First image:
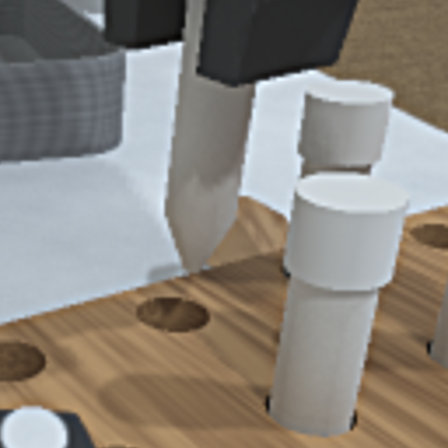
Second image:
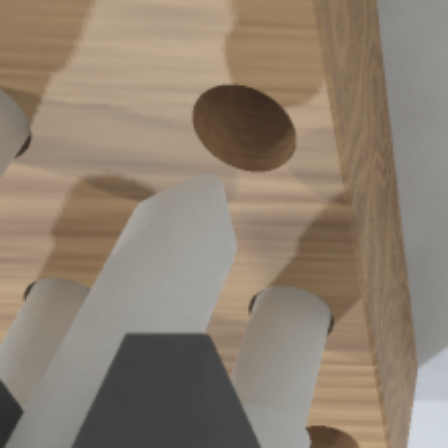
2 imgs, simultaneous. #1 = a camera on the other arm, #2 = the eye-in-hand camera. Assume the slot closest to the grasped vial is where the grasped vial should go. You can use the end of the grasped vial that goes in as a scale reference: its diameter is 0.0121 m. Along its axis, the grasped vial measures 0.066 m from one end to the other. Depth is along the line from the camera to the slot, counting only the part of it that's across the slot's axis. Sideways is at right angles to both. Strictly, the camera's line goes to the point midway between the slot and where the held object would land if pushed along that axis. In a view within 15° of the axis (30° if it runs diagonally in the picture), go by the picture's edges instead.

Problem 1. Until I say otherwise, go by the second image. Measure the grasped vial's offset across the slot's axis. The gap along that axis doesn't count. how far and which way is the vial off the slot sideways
1.5 mm left
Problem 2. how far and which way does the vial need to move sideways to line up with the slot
1.5 mm right
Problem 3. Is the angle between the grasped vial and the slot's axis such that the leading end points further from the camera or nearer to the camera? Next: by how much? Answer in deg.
nearer, 1 degree
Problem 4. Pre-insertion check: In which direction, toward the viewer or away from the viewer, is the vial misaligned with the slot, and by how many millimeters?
Away from the viewer, 2.4 mm
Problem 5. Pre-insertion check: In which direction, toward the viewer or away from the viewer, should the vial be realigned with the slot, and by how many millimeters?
Toward the viewer, 2.4 mm
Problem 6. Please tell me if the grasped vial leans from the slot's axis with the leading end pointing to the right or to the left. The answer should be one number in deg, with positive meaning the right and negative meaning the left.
2
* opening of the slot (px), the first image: (172, 314)
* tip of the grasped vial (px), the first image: (192, 269)
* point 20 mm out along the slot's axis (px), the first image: (182, 214)
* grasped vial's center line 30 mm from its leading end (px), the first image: (213, 107)
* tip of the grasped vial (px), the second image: (210, 182)
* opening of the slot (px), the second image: (245, 129)
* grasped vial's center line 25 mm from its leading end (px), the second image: (146, 317)
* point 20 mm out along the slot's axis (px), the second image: (207, 223)
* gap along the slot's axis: 10.0 mm
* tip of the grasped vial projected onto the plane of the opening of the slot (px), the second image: (228, 137)
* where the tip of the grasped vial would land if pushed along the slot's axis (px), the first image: (187, 318)
